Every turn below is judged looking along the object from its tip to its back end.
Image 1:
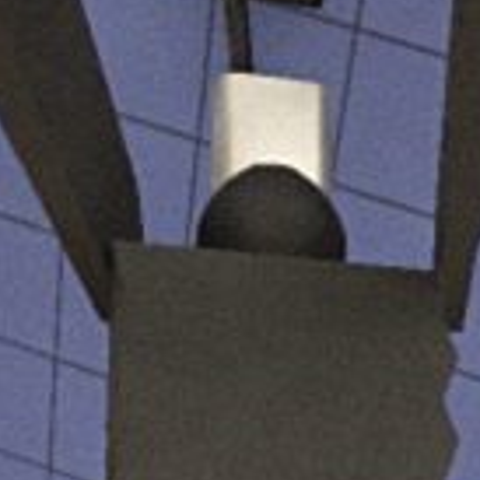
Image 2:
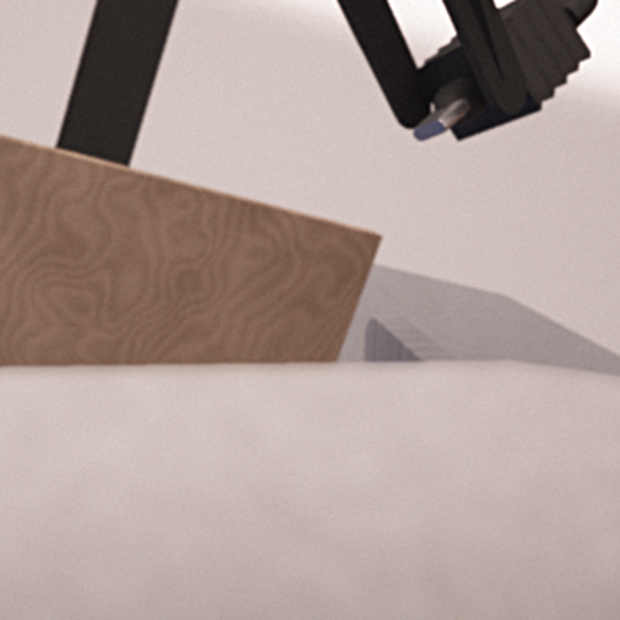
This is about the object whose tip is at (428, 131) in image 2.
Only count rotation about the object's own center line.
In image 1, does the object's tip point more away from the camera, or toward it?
Away

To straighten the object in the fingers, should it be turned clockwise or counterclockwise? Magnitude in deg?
11.2° clockwise

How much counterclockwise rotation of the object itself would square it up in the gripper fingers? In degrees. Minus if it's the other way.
-11.2
